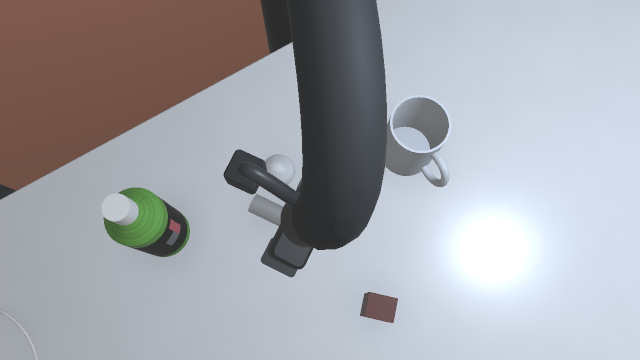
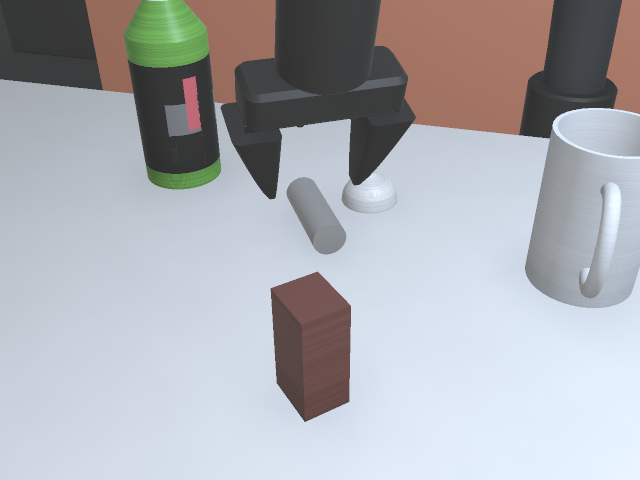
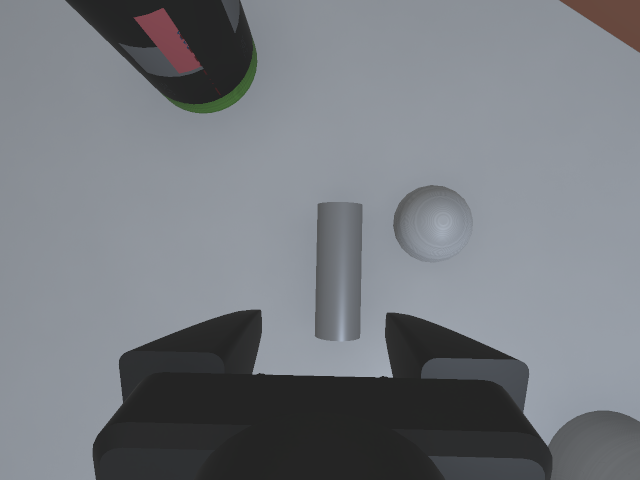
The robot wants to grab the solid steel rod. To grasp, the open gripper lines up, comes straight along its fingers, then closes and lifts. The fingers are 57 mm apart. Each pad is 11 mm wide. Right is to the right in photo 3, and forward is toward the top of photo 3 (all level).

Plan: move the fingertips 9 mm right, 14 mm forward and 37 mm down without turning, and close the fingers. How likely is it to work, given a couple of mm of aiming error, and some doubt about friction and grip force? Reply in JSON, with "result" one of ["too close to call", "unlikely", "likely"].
{"result": "likely"}
